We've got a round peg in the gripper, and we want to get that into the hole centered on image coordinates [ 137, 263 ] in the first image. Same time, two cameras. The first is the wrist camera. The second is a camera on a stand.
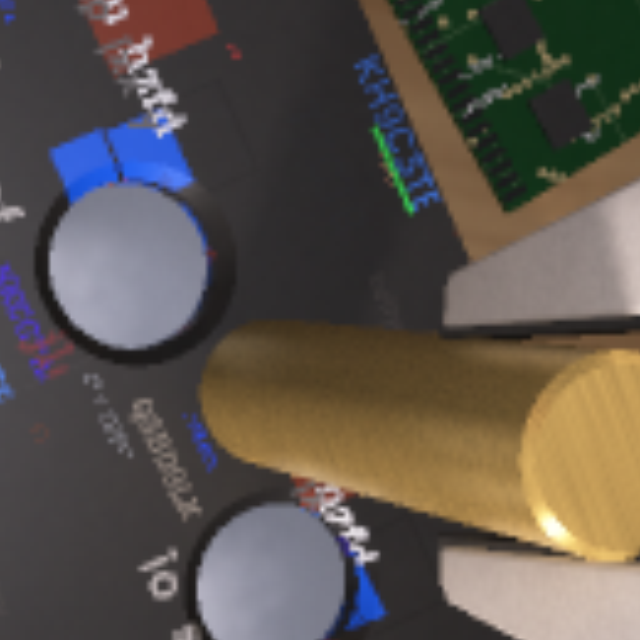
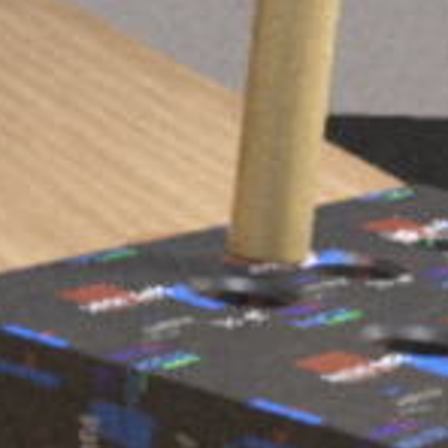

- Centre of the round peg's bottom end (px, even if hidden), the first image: [268, 391]
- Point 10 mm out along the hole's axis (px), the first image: [154, 259]
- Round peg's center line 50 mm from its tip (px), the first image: [444, 424]
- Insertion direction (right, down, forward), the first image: [-0.28, -0.01, 0.96]
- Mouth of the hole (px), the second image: [241, 292]
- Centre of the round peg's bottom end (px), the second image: [266, 258]
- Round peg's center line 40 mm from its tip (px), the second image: [290, 52]
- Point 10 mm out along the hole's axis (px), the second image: [247, 241]
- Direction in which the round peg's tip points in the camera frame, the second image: [-0.11, 0.97, 0.23]
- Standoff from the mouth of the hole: 2.5 mm
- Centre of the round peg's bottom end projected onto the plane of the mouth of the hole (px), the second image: [265, 271]
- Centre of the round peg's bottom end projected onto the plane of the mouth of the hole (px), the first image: [262, 391]
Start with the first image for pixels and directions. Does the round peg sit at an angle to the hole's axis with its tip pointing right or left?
Left
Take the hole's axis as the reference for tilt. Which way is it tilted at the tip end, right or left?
left
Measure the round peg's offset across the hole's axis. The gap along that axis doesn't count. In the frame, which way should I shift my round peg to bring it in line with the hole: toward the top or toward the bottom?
top
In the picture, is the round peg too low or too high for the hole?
It's too low in the picture.
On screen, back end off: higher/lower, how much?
Lower, 2.7°
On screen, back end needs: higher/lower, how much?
Higher, 2.7°
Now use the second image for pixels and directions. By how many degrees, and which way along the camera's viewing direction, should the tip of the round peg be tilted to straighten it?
5.5° away from the camera
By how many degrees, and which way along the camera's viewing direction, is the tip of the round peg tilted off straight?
5.5° toward the camera
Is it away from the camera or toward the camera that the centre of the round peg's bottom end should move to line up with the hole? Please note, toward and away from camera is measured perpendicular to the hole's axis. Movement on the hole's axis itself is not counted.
Toward
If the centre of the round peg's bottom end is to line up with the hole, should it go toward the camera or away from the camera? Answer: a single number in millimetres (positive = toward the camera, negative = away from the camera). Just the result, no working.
19.2
